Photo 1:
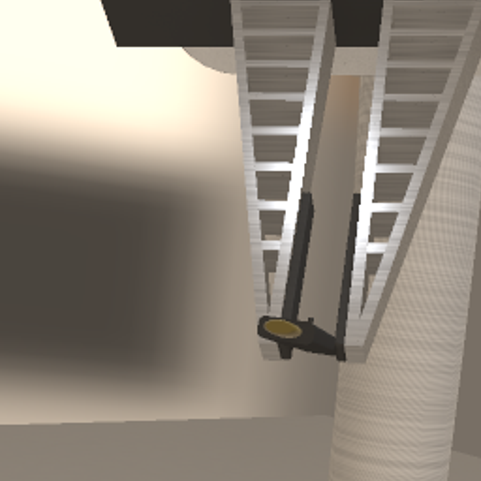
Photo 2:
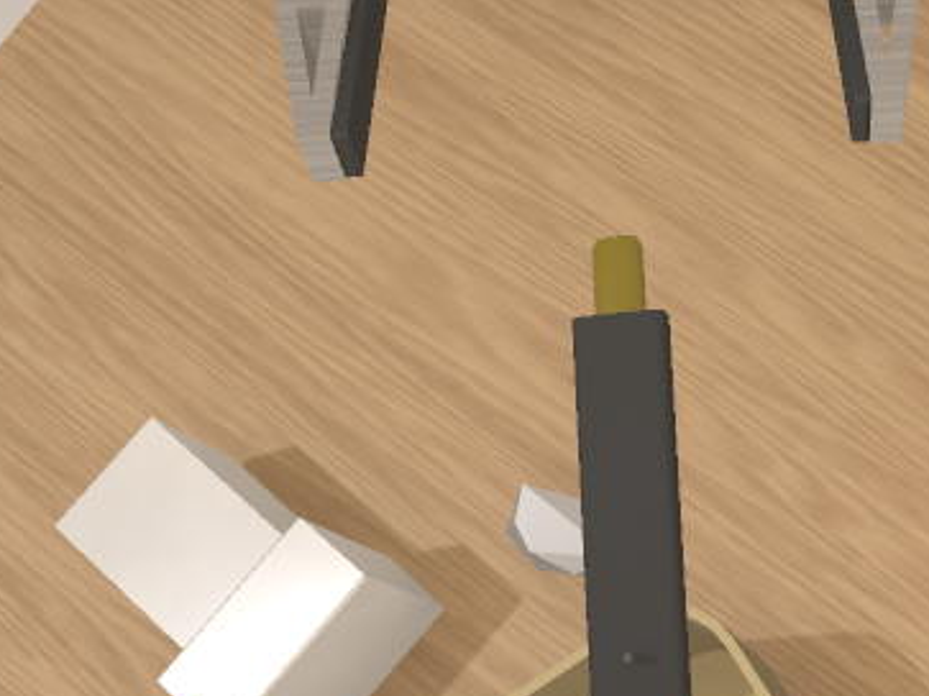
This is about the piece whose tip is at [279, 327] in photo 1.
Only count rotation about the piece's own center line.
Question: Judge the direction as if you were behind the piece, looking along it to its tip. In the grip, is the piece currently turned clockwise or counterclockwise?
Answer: Counterclockwise
